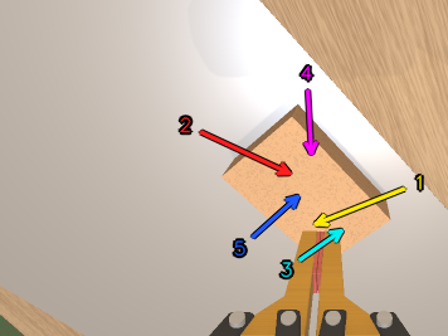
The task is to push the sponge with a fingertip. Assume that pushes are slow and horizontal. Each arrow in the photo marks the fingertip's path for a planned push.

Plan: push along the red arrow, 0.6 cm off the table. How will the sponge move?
It slides along with almost no turn.
